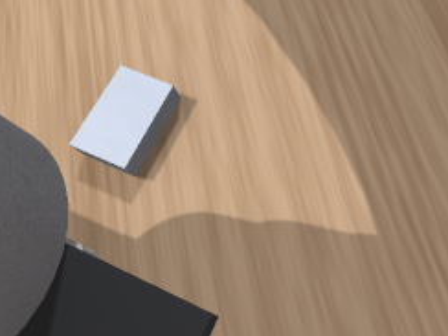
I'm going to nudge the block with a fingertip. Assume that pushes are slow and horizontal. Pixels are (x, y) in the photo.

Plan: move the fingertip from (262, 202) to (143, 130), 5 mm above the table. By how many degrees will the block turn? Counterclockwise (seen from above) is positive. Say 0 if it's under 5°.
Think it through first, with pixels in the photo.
In the photo, it goes mostly left.
The center of mass is at (128, 119).
The push's line passes through the center of mass.
Pushing left, through the center of mass, slides it with almost no turn.
Answer: 0
